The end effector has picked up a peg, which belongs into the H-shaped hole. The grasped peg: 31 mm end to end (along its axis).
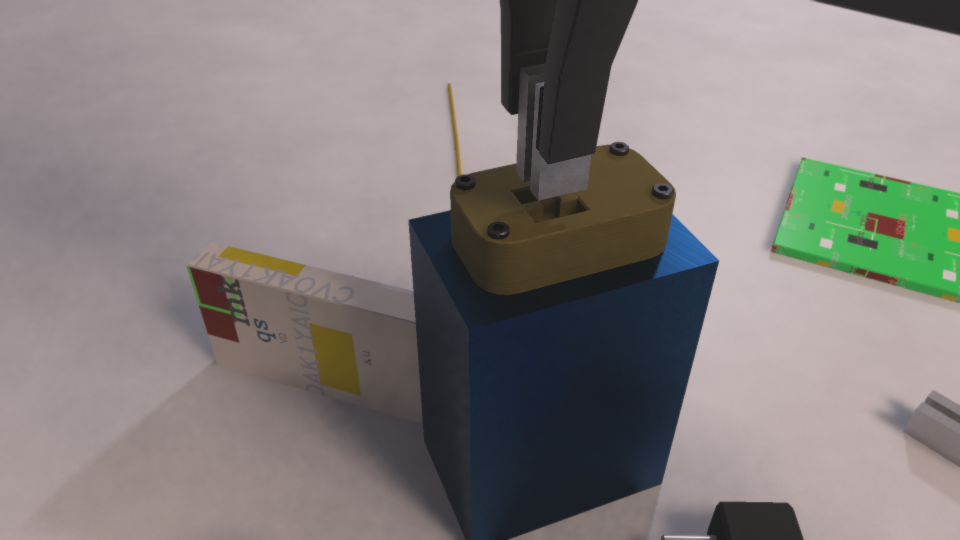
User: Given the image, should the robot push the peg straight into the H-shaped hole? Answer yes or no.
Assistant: Yes. It's lined up and straight, so slide it straight in.
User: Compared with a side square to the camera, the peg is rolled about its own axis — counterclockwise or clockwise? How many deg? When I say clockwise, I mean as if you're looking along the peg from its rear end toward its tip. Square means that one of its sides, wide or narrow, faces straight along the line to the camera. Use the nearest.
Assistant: 28° counterclockwise
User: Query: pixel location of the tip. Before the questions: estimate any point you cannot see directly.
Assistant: (551, 180)
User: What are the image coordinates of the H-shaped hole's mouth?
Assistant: (549, 200)
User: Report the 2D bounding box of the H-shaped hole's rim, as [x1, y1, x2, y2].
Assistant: [512, 181, 587, 220]
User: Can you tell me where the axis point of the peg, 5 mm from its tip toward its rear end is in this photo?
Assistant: (552, 165)
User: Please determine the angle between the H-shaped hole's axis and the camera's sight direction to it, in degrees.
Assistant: 55
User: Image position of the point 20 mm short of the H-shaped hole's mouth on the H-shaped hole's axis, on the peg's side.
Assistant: (554, 136)
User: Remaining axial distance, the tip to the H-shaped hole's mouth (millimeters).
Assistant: 6.6 mm
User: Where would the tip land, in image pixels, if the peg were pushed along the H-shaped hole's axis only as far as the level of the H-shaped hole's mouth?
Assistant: (549, 200)
